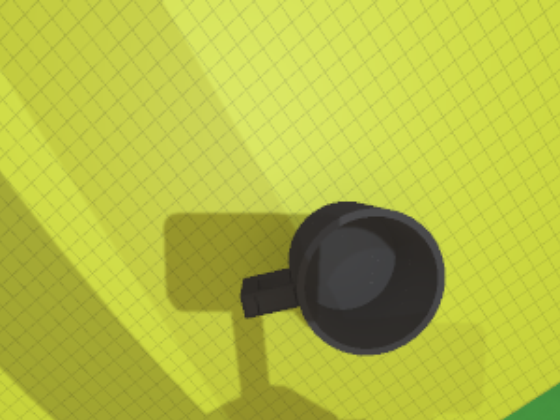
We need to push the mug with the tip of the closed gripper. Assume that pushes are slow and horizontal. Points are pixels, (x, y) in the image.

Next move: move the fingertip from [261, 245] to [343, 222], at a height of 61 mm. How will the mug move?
It slides, and turns clockwise by about 35° (seen from above).

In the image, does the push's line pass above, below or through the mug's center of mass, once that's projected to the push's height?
Above it

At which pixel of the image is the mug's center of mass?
[342, 271]

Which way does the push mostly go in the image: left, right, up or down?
right
